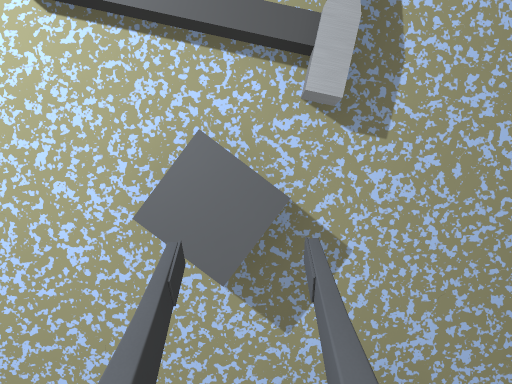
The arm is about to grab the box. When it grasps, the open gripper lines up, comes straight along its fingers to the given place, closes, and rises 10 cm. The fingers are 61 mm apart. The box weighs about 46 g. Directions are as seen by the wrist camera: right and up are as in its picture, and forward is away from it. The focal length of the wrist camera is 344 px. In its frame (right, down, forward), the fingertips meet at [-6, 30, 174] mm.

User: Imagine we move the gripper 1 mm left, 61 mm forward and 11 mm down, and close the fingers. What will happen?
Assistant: A finger hits the box on the way in.

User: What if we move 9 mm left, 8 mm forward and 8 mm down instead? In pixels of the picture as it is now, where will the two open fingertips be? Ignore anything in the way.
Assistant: [170, 265] and [285, 262]

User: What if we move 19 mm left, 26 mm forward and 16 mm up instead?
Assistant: [161, 216] and [265, 213]

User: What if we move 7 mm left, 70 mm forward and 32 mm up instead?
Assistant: [194, 189] and [281, 186]

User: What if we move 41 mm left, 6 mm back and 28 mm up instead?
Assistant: [96, 198] and [221, 194]

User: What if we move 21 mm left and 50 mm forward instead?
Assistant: [167, 239] and [261, 236]

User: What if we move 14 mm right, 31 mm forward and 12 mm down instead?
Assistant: [218, 262] and [321, 260]
